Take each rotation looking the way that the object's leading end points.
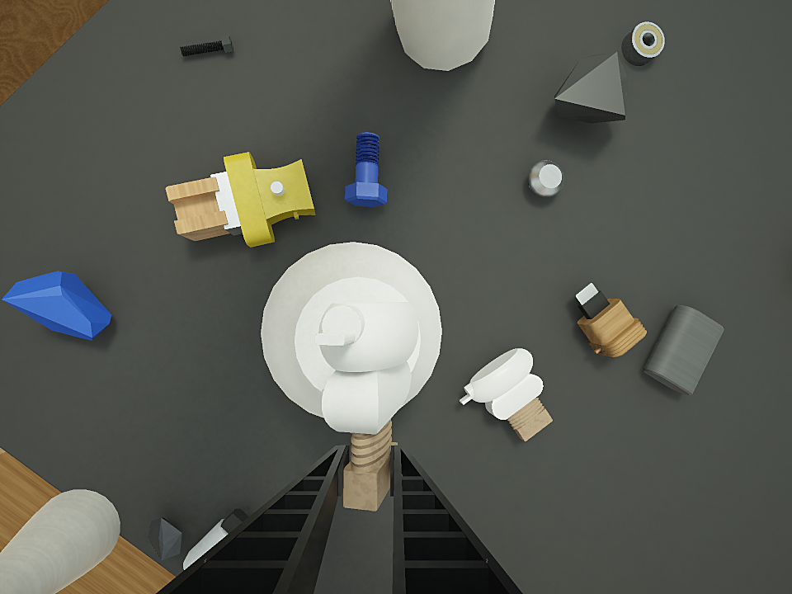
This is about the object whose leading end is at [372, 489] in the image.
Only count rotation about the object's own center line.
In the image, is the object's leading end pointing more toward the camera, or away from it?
Away
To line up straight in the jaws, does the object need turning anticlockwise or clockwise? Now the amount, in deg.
Anticlockwise, 13°
